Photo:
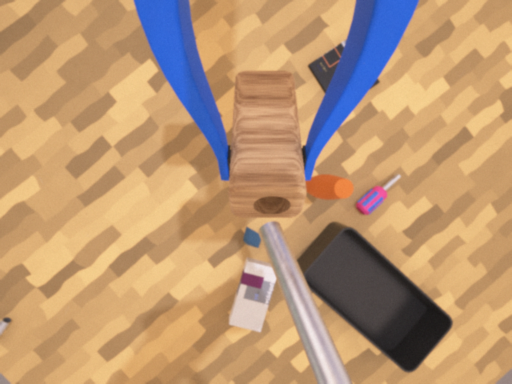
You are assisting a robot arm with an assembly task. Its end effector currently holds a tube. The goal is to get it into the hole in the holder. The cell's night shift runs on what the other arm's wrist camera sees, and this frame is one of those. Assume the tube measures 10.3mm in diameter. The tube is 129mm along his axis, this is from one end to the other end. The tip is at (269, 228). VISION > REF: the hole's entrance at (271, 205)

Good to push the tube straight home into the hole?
Not yet. Tilt the tube's back end 19° left and 8° farther from the camera, pivoting on its tip. Then guide it straight in.

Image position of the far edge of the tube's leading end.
(269, 234)

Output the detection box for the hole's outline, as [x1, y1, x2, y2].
[253, 196, 290, 214]

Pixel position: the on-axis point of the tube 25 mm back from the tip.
(291, 280)

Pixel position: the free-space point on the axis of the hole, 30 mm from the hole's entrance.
(274, 270)

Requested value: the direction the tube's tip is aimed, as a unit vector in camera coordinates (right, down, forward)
[-0.31, -0.72, 0.62]

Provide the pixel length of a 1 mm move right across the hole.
2.2

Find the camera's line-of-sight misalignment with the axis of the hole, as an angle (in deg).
61

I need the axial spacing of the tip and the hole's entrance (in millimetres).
11.0

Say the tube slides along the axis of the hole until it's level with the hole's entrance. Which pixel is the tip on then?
(268, 206)
